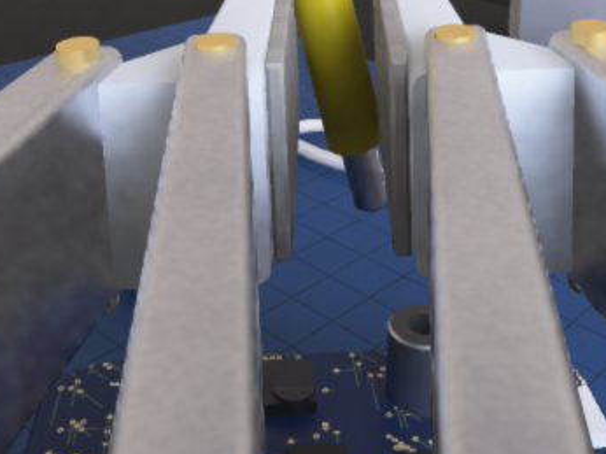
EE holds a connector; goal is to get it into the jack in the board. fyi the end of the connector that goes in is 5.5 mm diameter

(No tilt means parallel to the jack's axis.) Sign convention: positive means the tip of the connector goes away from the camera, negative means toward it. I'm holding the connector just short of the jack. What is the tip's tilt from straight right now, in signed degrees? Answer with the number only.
5
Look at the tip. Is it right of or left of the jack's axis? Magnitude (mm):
9.1 mm left
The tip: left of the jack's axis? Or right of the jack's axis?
left
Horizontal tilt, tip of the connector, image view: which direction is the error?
Right
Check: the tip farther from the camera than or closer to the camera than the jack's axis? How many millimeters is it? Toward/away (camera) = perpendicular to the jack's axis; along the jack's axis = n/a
9.4 mm closer
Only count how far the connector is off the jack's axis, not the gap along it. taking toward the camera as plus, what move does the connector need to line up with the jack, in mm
-9.4 mm
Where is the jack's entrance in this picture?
(424, 324)
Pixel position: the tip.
(372, 204)
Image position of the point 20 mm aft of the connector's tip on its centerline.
(342, 85)
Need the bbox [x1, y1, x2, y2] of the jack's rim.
[407, 314, 441, 335]
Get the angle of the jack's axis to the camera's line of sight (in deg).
57
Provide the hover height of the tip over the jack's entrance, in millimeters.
24.9
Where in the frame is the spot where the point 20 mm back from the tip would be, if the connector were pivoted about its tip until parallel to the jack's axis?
(377, 78)
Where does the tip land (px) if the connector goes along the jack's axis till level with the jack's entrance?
(366, 355)
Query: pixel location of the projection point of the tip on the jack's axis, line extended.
(431, 181)
